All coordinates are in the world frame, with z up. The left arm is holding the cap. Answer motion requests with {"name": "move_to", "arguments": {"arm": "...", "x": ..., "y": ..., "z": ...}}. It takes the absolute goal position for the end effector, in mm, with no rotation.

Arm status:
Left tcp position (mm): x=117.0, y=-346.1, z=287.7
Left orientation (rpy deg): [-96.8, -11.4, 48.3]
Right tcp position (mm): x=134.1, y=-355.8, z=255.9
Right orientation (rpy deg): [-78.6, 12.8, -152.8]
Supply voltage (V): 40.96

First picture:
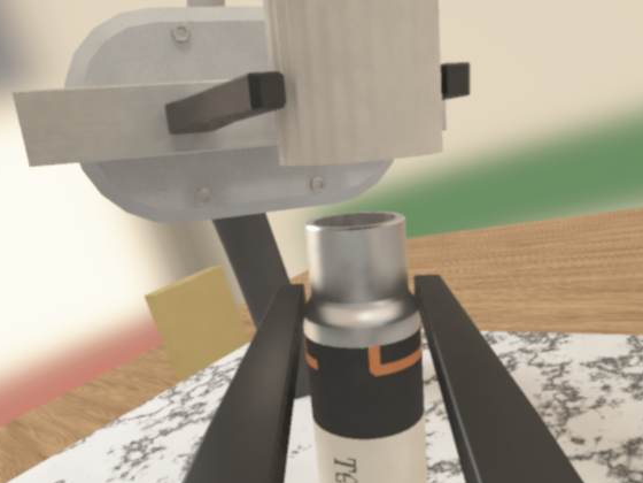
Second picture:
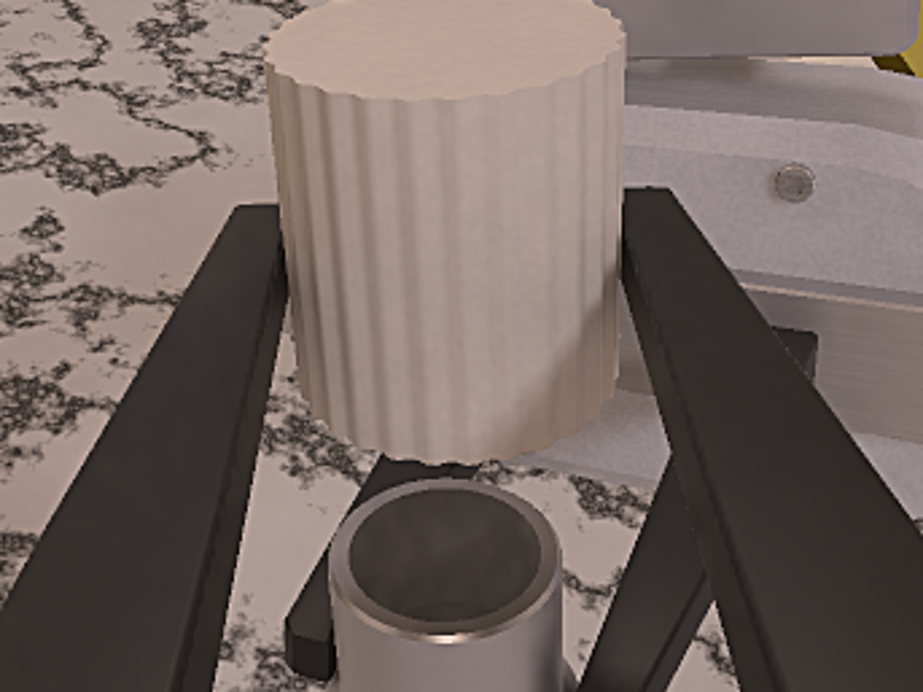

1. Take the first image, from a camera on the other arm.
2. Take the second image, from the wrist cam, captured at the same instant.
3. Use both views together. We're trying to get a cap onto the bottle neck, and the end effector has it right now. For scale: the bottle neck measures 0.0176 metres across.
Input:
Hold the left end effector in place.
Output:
{"name": "move_to", "arguments": {"arm": "left", "x": 117.0, "y": -346.1, "z": 287.7}}
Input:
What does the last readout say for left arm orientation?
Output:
[-96.8, -11.4, 48.3]
